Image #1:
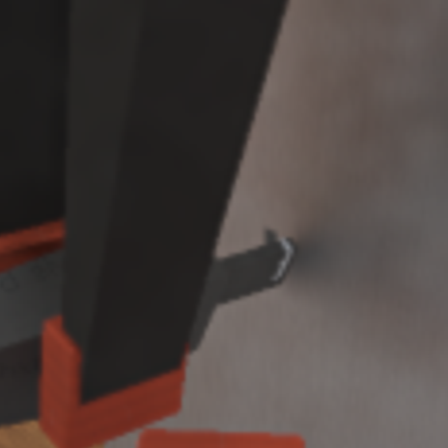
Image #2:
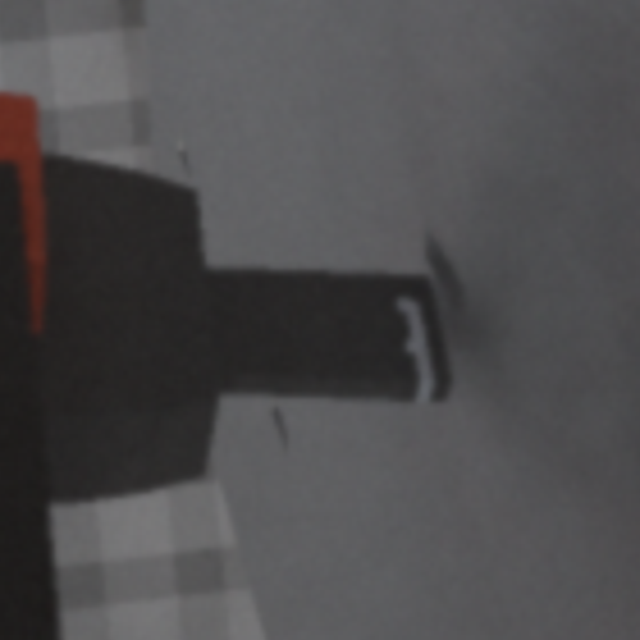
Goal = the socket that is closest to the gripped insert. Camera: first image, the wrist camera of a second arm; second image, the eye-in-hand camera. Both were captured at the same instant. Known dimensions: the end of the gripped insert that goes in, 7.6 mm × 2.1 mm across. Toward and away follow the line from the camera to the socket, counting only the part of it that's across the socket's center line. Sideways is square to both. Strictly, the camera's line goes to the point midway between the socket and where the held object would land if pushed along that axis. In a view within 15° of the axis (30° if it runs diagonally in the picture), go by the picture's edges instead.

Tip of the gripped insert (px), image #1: (286, 260)
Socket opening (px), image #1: (269, 257)
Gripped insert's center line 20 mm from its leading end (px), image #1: (166, 299)
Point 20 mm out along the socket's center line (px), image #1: (160, 294)
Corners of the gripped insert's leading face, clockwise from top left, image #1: (291, 236), (299, 247), (282, 284), (273, 273)
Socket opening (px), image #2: (443, 270)
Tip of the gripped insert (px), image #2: (439, 337)
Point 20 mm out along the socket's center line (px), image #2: (133, 296)
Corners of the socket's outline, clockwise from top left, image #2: (424, 220), (463, 284), (464, 325), (425, 258)
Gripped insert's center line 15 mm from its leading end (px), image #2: (203, 328)
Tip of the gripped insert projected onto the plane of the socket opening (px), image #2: (450, 336)
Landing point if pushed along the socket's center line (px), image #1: (290, 259)

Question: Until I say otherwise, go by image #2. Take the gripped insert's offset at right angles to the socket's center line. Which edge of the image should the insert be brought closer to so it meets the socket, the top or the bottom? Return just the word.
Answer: top

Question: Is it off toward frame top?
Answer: No

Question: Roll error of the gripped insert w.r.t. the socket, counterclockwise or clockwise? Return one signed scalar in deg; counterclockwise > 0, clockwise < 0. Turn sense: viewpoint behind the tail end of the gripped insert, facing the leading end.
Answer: -27

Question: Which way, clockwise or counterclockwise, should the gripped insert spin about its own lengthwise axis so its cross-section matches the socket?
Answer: Counterclockwise

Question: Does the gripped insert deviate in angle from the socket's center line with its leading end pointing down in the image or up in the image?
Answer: Down

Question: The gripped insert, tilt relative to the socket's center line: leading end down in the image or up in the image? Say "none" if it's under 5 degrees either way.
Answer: Down

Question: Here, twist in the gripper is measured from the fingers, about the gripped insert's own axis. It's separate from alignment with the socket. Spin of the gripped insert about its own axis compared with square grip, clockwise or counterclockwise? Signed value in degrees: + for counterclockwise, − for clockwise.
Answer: -15

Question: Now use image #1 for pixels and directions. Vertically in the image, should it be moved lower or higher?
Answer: Higher

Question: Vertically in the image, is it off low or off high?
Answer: Low
